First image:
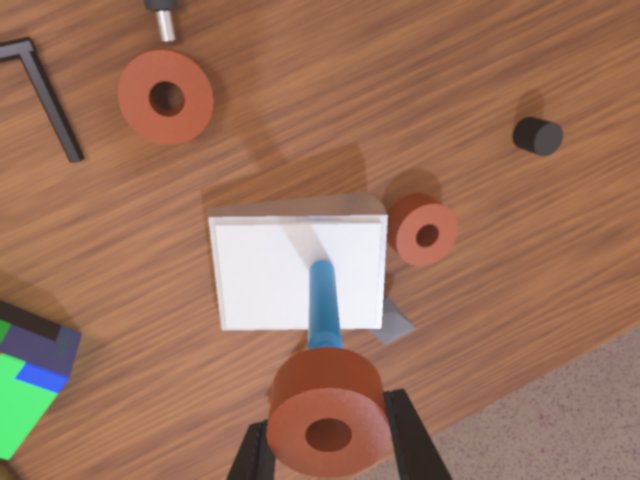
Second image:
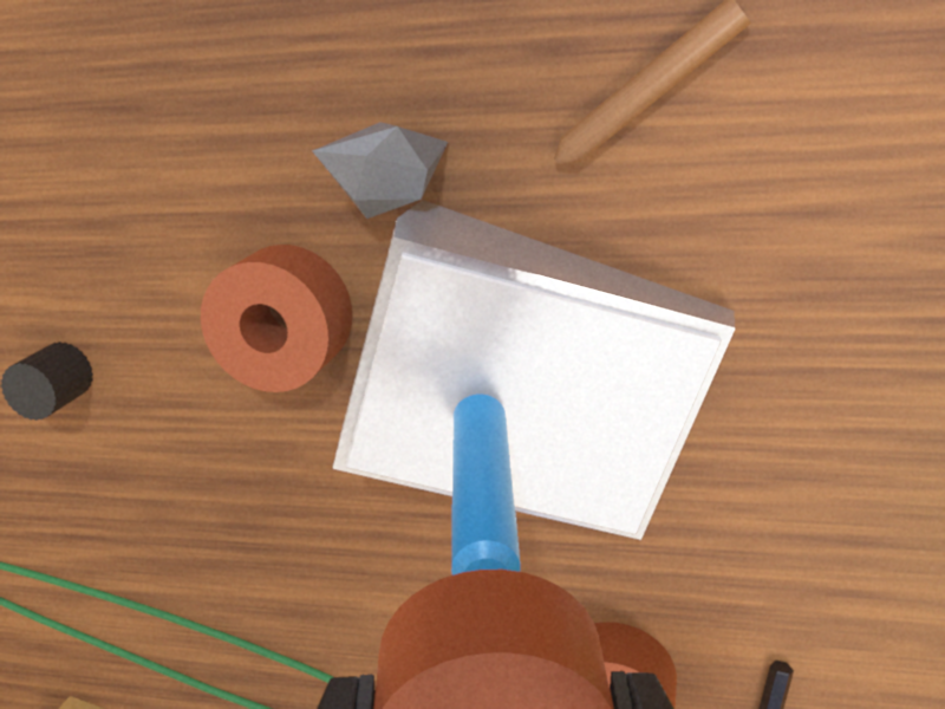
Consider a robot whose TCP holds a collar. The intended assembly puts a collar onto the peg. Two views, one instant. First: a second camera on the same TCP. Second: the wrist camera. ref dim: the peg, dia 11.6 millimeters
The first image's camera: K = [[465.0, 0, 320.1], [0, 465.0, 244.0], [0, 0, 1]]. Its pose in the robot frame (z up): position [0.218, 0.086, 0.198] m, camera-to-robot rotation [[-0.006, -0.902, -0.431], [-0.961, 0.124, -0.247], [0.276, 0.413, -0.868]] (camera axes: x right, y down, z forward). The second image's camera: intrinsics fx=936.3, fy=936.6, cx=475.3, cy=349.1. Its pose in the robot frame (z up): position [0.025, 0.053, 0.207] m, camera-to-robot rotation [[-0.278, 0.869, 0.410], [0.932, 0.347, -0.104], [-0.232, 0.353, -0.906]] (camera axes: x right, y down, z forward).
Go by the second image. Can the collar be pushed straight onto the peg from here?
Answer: Yes. It's lined up and straight, so push it straight on.

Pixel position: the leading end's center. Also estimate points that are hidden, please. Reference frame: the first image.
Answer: (327, 390)

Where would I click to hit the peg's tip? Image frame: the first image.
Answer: (325, 349)

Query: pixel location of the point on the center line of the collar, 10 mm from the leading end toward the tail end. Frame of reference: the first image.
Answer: (328, 416)

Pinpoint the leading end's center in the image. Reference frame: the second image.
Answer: (489, 656)

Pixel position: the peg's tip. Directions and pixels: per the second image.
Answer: (486, 576)

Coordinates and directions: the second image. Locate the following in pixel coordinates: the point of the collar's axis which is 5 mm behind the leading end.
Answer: (491, 681)

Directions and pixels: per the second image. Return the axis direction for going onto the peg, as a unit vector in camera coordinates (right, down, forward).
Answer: [-0.02, -0.43, 0.90]

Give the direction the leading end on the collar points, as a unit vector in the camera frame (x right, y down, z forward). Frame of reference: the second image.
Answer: [-0.03, -0.43, 0.90]

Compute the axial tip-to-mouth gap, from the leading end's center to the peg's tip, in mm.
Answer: 18.6

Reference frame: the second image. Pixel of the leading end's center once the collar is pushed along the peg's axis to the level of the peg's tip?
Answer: (486, 574)

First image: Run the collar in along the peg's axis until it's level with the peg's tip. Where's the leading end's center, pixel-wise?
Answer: (325, 350)

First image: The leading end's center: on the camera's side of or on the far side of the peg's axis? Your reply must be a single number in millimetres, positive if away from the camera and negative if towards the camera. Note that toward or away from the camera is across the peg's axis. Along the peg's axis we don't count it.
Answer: 0.4
